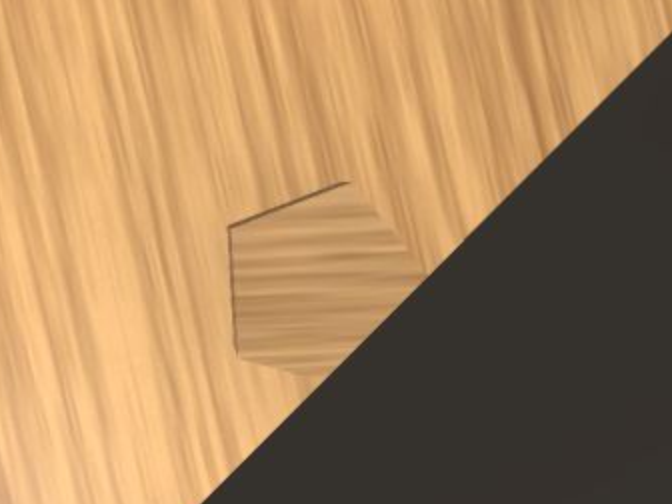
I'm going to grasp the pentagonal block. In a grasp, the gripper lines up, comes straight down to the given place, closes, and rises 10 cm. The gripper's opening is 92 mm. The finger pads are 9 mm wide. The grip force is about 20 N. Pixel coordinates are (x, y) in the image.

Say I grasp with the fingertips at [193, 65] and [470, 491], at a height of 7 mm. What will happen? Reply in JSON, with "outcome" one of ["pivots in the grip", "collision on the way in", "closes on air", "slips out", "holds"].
{"outcome": "holds"}
